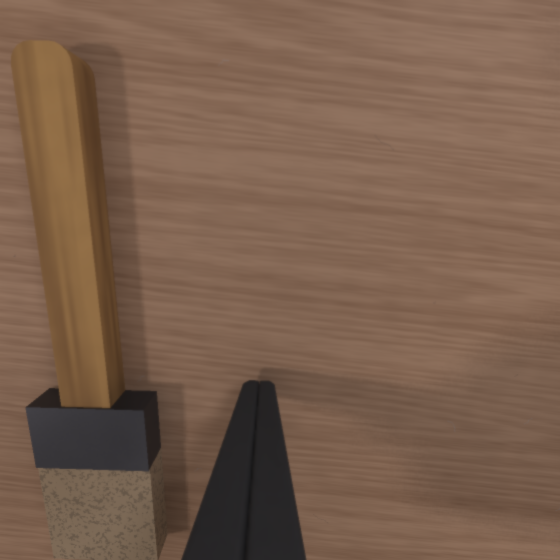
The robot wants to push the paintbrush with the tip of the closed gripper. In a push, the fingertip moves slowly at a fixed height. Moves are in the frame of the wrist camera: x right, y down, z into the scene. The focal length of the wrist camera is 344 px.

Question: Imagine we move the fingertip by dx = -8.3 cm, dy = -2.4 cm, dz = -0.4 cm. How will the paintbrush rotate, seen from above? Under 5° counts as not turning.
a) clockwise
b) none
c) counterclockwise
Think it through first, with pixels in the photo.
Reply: The push goes from (259, 386) to (32, 324).
In the photo, it goes mostly left.
The center of mass is at (93, 387). Projected to the push's height, it's at (96, 384).
The push's line passes above the center of mass.
Pushing left, above the center of mass, turns it counterclockwise.
Answer: c

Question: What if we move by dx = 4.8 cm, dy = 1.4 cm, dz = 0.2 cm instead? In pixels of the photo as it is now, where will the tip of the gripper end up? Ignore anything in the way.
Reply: (383, 422)

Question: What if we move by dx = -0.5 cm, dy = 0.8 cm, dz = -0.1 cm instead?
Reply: (245, 407)

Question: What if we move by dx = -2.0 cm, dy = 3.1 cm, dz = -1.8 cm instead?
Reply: (196, 498)
